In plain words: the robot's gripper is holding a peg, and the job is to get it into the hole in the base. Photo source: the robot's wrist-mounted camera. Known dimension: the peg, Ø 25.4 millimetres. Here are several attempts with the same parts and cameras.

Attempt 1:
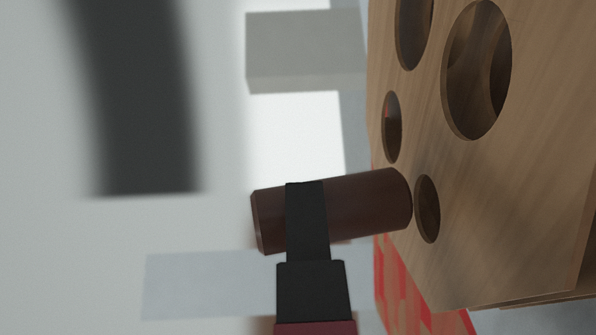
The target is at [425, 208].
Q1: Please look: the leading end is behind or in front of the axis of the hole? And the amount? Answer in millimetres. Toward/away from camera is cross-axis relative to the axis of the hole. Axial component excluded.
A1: behind, 4.0 mm
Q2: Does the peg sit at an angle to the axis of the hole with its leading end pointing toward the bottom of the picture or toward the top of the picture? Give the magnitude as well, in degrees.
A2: up, 7 degrees
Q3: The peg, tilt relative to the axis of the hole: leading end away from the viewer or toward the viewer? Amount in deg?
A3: away, 6 degrees
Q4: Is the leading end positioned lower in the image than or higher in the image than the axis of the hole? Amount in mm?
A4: higher, 4.9 mm

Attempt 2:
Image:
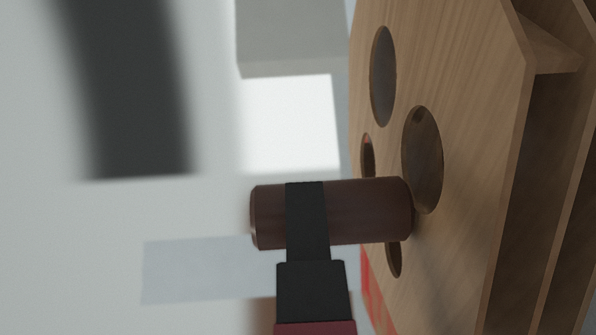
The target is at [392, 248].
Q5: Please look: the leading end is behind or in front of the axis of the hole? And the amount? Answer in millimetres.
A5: in front, 28.1 mm
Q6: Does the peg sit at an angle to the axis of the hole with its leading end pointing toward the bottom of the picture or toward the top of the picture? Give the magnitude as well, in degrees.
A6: 0 degrees
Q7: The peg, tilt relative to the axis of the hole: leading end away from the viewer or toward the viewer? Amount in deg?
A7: 0 degrees
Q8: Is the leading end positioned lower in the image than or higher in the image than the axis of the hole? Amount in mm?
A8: higher, 16.4 mm

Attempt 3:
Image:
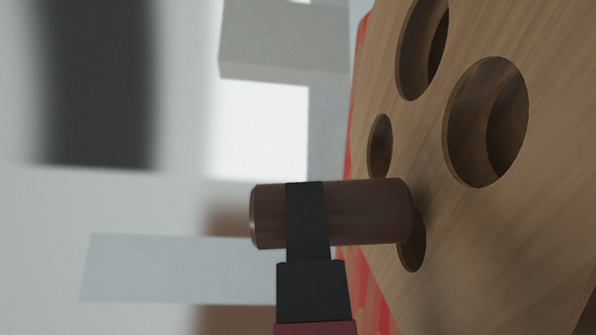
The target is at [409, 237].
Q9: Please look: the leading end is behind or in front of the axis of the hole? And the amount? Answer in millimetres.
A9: in front, 5.5 mm
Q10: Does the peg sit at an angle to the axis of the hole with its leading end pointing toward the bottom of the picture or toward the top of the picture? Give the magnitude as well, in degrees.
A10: up, 5 degrees
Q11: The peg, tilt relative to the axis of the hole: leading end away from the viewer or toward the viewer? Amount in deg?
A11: toward, 8 degrees
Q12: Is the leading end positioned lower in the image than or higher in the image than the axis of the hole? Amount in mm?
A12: higher, 10.9 mm

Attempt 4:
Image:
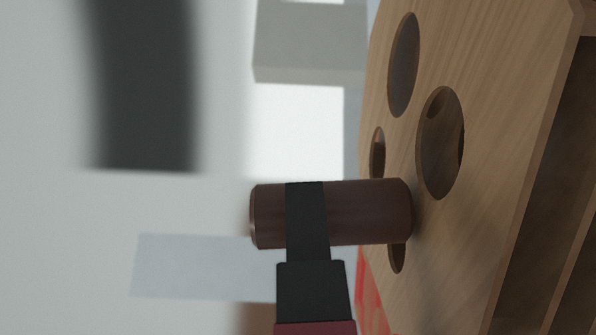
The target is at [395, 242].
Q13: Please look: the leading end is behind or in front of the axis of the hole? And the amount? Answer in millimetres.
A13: in front, 20.9 mm
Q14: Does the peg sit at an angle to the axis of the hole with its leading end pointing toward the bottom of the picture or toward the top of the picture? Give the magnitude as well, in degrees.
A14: up, 5 degrees
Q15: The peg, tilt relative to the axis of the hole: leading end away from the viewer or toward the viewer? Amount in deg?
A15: toward, 1 degree
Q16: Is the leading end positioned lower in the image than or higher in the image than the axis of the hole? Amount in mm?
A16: higher, 13.6 mm

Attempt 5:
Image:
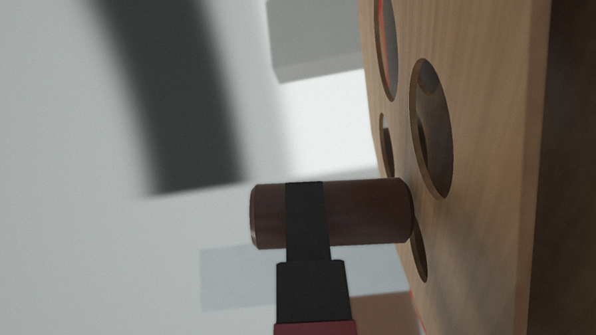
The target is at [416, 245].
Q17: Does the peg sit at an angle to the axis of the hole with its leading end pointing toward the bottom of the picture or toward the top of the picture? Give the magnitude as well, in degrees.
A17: down, 4 degrees
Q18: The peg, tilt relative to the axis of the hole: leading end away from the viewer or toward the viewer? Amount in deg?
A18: away, 8 degrees
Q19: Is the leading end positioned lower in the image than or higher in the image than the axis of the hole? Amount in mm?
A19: higher, 14.0 mm

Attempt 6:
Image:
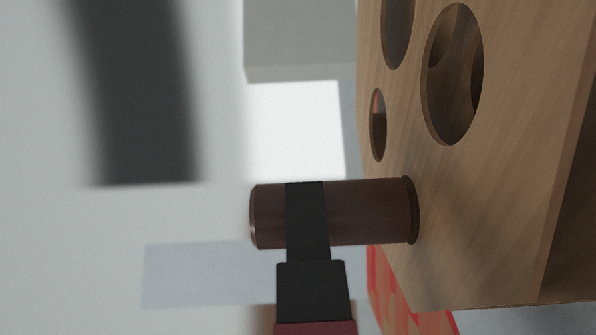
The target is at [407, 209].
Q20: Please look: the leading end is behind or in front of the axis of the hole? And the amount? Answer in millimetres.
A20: 0.0 mm
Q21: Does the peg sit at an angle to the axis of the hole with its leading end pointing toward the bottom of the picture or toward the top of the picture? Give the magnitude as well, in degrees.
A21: 0 degrees
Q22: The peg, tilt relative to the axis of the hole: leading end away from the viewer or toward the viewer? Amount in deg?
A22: 0 degrees
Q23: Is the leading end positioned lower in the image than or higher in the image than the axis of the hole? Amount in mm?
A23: 0.0 mm
